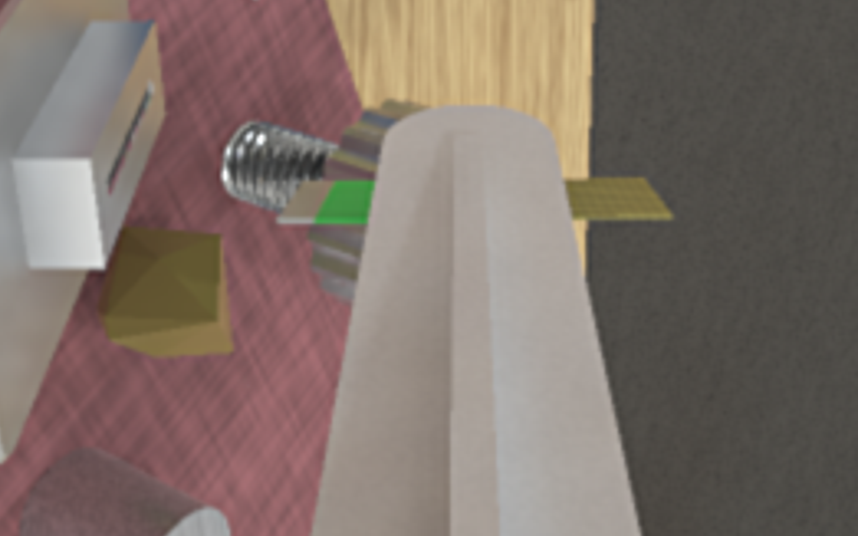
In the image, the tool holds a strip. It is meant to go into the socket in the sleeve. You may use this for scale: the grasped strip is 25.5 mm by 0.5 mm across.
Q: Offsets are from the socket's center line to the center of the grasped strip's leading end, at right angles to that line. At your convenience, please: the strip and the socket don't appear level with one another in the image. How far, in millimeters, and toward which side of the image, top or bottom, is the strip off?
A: Toward the bottom, 8.2 mm
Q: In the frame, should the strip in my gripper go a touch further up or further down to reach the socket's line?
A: up
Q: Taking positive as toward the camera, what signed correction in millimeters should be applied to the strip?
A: -11.5 mm
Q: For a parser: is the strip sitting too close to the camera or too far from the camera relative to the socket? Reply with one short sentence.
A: It is too close to the camera.
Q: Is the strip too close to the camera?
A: Yes.
